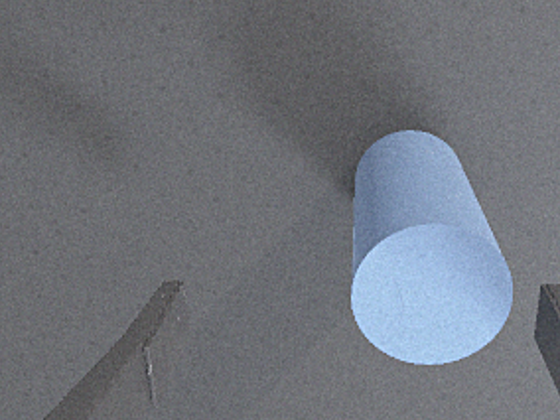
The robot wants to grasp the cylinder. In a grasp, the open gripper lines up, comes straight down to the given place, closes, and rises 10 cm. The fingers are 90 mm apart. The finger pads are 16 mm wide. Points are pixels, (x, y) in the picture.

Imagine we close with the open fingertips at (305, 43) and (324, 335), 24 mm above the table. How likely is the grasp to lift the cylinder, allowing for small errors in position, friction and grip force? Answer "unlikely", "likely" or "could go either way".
unlikely
